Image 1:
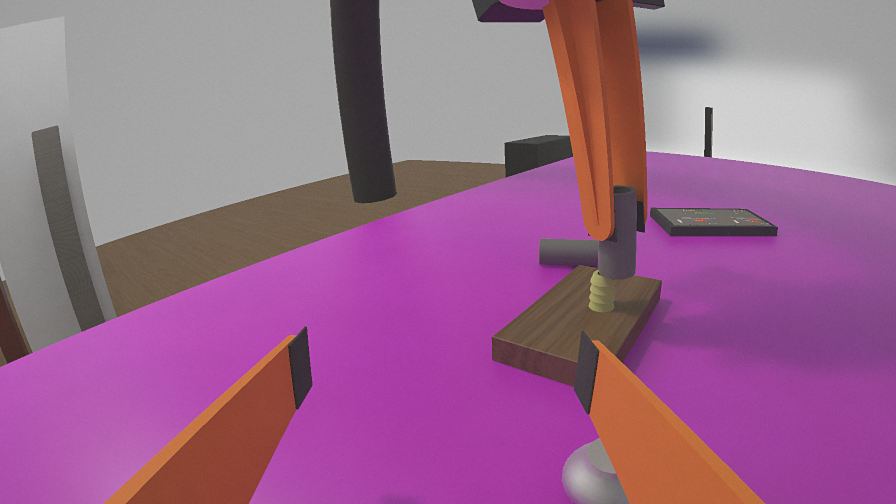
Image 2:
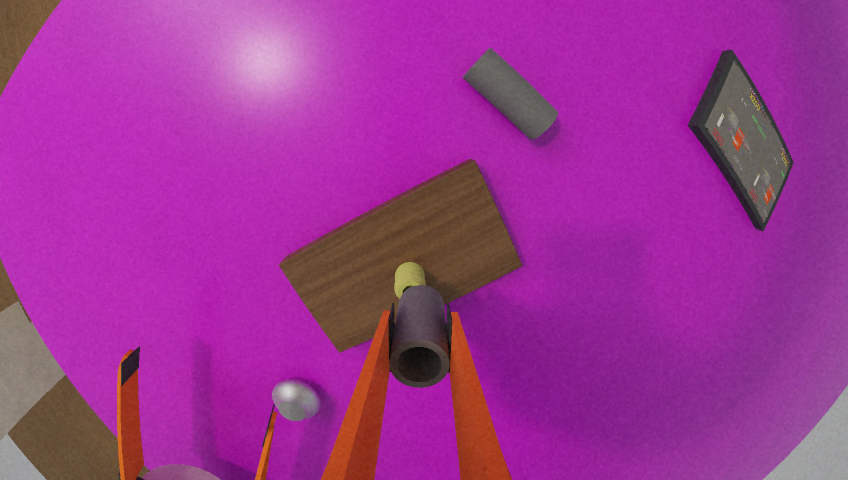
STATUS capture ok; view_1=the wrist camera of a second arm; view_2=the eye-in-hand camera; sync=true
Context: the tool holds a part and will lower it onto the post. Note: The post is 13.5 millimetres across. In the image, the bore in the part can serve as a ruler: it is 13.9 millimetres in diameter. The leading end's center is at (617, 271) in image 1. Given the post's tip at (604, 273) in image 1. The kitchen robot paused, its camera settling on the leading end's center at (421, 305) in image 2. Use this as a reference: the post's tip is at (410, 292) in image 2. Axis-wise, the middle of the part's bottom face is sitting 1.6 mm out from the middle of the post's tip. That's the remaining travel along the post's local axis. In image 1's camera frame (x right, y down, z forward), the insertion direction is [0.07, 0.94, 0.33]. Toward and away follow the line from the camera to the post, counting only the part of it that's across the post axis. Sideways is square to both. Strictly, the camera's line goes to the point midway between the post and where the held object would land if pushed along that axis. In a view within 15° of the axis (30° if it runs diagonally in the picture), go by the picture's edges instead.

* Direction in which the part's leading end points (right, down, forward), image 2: [0.01, -0.28, 0.96]
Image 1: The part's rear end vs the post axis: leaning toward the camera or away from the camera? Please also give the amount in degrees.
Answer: Toward, 2 degrees
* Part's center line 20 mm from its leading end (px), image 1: (617, 233)
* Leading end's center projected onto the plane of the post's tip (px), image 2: (421, 303)
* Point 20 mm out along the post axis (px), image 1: (606, 235)
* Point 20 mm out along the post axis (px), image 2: (412, 316)
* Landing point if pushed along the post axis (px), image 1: (616, 274)
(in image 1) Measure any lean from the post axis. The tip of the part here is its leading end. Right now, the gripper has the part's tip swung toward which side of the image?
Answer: Right
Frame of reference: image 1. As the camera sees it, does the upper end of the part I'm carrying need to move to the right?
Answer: Yes
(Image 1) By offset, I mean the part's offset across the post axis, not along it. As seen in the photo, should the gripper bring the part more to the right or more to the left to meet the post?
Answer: It should bring it more to the left.
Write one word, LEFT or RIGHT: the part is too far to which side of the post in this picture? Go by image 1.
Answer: RIGHT
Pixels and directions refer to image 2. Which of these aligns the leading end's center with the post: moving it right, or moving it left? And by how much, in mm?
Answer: Left, 3.9 mm
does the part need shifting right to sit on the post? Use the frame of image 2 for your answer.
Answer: no
